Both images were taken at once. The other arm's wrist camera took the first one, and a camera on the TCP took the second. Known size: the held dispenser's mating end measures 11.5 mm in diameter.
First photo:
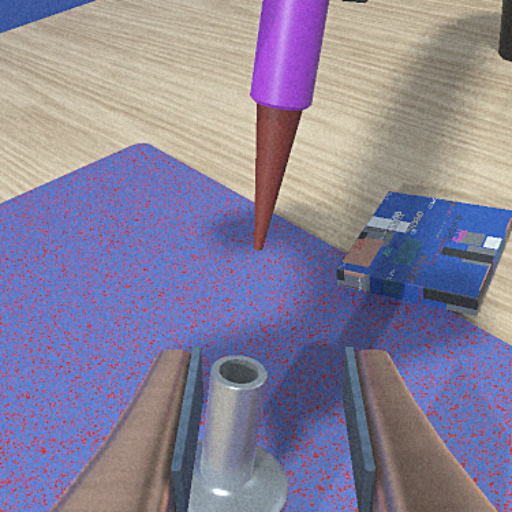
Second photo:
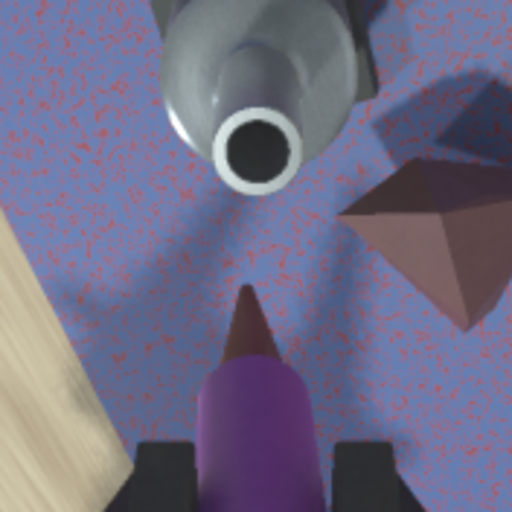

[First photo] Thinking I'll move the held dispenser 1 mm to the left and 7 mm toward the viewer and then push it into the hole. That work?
No. That move goes the wrong way. Swing the held dispenser's tail end 3.3° toward the viewer, pivoting on its leading end. Shift the held dispenser 1 mm to the left and 7 mm away from the viewer. Then slide it straight in.
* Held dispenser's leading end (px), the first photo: [258, 248]
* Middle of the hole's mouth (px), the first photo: [239, 371]
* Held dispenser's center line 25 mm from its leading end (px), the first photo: [272, 157]
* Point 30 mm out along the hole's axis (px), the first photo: [250, 285]
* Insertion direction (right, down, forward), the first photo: [-0.13, 0.88, 0.46]
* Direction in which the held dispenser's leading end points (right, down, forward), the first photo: [-0.15, 0.90, 0.41]
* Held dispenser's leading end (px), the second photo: [246, 289]
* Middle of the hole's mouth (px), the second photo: [257, 152]
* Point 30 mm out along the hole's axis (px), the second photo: [256, 215]
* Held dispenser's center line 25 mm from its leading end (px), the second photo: [251, 358]
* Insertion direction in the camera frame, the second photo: [0.00, -0.59, 0.81]
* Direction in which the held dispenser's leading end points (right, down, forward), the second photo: [-0.04, -0.55, 0.83]
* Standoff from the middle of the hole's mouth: 45 mm
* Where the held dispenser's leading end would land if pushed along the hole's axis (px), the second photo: [249, 185]
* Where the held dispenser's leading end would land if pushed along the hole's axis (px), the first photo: [240, 384]
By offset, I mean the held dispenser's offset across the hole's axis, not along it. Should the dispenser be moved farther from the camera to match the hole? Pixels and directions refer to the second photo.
No
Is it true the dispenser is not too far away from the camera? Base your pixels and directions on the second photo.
No
